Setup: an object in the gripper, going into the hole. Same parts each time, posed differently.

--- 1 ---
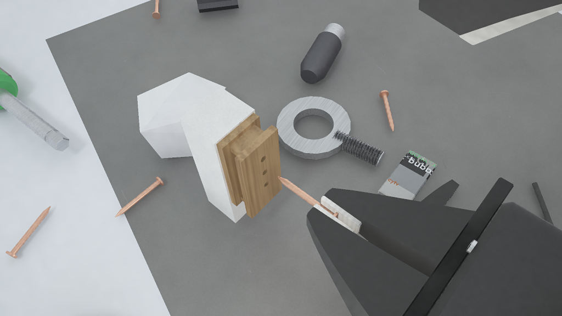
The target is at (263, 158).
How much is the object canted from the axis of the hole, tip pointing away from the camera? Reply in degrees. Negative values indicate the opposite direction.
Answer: 0
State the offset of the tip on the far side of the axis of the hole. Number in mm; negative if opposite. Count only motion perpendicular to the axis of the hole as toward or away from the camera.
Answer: 5.0
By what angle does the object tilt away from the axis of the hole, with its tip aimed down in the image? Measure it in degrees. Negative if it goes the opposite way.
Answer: 0
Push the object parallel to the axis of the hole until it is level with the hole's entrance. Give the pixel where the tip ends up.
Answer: (264, 166)
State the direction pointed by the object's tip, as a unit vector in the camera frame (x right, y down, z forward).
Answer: [-0.75, -0.53, 0.40]

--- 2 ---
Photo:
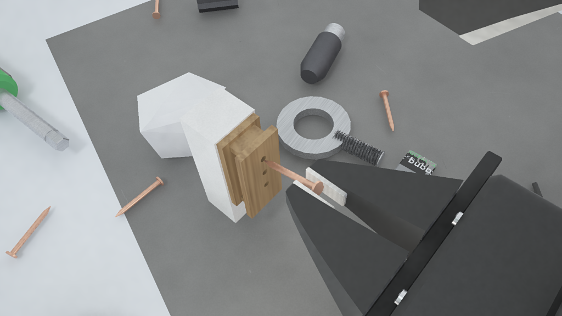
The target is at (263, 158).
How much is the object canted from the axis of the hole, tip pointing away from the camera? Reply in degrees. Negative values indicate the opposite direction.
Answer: 16
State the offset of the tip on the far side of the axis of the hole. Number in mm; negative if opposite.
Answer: 1.2
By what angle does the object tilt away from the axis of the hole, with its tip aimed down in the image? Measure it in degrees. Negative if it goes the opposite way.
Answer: 6
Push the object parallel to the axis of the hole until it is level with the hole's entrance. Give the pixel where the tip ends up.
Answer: (263, 160)
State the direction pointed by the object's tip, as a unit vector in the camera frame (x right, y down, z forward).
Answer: [-0.69, -0.35, 0.63]

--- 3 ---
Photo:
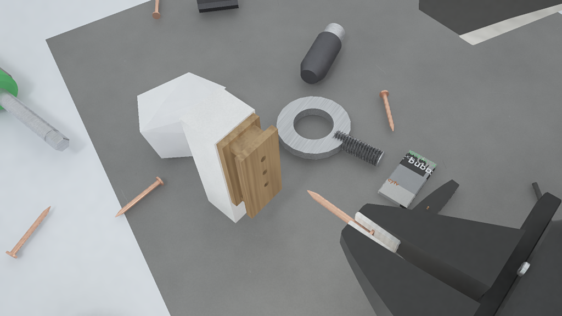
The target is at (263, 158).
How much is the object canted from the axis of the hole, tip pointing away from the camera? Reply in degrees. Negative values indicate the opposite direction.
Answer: 0
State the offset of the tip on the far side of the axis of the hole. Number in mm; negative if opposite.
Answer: 0.0
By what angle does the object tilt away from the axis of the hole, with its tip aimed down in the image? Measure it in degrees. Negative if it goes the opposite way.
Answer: 0
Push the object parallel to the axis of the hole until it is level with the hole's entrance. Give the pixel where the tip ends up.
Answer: (263, 158)
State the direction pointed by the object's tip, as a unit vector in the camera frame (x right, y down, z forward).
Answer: [-0.75, -0.53, 0.40]

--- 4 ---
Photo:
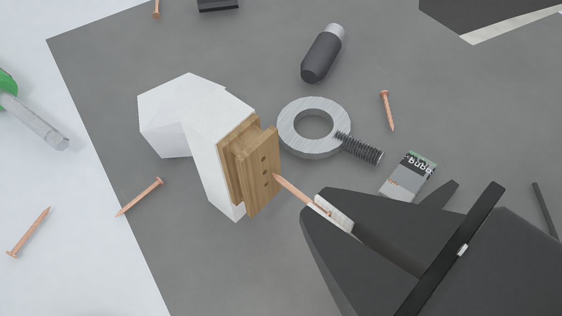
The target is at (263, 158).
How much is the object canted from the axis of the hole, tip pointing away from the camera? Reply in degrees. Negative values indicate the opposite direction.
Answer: -2
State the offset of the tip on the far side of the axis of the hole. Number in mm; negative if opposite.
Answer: 3.3
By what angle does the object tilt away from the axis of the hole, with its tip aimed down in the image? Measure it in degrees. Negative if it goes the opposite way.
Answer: -2
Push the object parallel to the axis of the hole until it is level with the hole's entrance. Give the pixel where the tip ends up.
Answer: (262, 166)
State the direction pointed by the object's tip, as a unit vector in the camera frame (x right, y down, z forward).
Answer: [-0.74, -0.56, 0.37]
